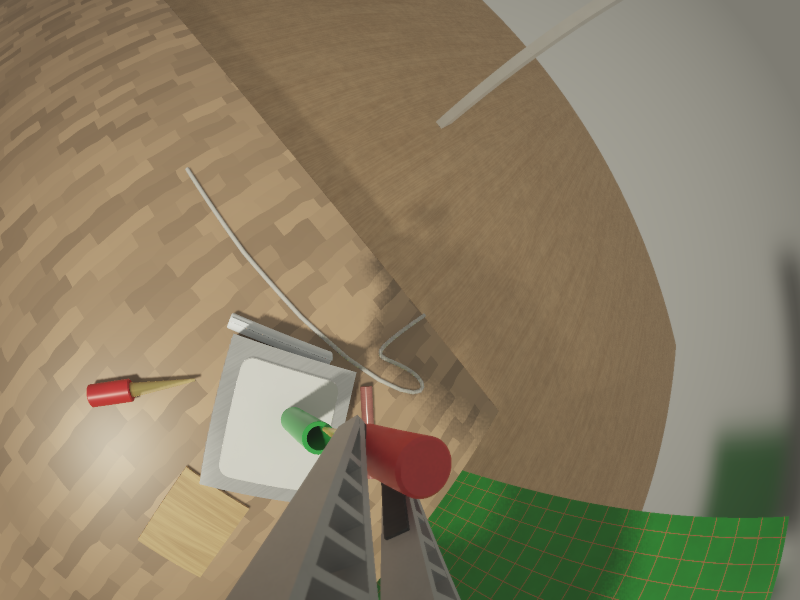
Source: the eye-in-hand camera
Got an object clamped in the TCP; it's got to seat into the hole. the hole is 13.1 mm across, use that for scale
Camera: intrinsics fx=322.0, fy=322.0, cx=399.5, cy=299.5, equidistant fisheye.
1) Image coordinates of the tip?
[324, 429]
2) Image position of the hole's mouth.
[319, 438]
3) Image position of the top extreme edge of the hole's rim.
[318, 425]
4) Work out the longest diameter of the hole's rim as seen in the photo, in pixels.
25
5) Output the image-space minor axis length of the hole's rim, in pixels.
24
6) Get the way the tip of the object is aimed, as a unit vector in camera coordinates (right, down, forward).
[-0.49, 0.24, 0.84]
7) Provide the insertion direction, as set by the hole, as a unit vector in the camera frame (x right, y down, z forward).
[-0.52, 0.18, 0.83]
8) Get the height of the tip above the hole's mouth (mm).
0
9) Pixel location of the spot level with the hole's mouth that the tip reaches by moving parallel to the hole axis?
[324, 429]
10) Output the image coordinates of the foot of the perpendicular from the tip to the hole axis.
[319, 438]
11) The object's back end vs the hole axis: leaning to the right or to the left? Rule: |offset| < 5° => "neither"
neither
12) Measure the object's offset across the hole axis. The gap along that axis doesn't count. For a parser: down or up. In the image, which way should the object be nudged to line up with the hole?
down
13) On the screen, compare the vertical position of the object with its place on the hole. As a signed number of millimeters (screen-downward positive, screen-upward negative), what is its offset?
-5 mm
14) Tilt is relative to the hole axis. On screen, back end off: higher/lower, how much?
Higher, 4°
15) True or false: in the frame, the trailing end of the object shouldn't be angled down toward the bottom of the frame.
False
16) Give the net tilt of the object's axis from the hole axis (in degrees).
4
